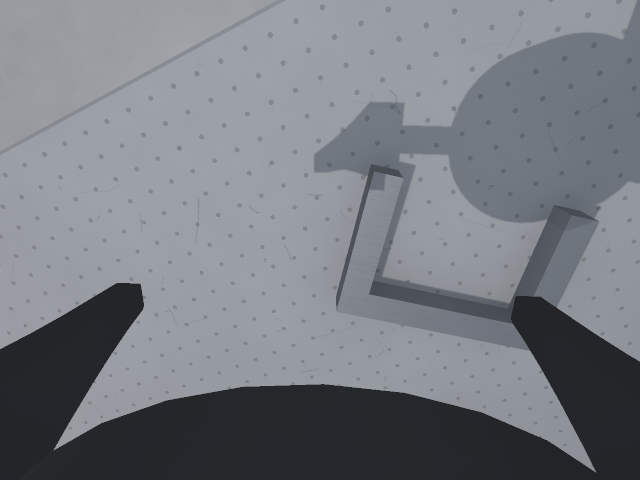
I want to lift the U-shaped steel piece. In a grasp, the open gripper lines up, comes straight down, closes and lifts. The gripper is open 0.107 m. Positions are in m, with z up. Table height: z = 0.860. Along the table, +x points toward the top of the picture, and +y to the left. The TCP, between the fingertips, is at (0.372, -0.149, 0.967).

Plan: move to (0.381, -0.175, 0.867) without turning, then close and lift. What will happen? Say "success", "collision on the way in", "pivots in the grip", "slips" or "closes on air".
pivots in the grip

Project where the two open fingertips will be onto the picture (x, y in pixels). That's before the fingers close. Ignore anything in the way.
(275, 180) and (489, 186)

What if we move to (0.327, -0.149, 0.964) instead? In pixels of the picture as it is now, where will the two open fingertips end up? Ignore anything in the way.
(167, 405) and (486, 417)

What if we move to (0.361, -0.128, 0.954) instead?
(101, 304) and (425, 315)
